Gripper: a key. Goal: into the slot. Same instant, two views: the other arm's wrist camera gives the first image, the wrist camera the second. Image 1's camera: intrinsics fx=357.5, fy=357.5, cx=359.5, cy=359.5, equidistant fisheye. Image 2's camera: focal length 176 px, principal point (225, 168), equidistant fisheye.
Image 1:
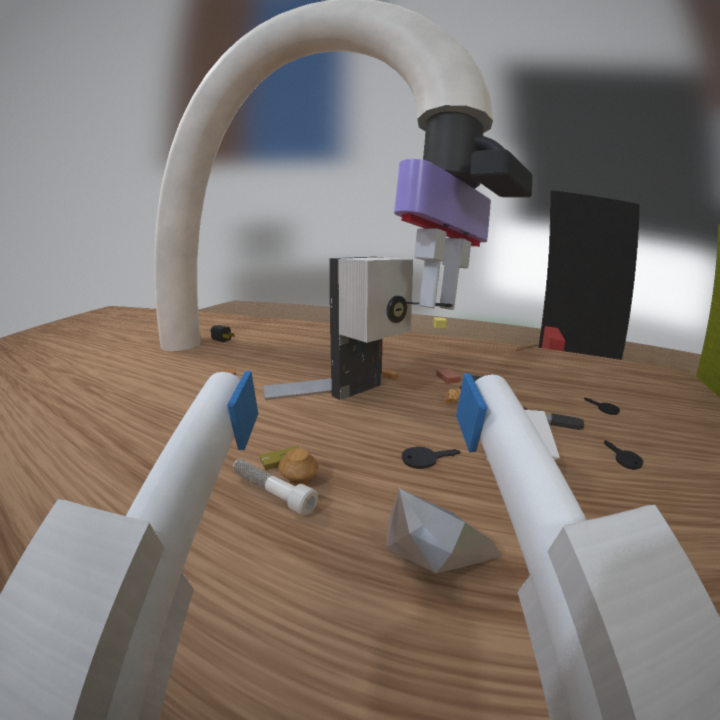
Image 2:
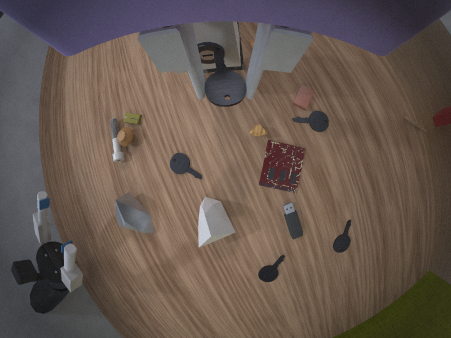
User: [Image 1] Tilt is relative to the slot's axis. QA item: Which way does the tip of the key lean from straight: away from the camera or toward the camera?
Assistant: The tip leans 8° toward the camera.

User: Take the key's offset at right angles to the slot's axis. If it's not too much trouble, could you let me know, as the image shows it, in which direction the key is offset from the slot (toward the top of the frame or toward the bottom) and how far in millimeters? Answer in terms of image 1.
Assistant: Toward the top of the frame, 7.7 mm

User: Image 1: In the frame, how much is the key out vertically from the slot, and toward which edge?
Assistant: 7.7 mm, toward the top edge

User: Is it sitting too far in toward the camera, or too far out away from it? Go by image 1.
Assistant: Too far out away from it

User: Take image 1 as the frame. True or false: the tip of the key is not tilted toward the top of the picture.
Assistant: True

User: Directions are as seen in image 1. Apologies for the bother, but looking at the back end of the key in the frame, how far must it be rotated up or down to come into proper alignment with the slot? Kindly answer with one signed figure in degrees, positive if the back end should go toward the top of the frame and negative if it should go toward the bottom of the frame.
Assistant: -6°
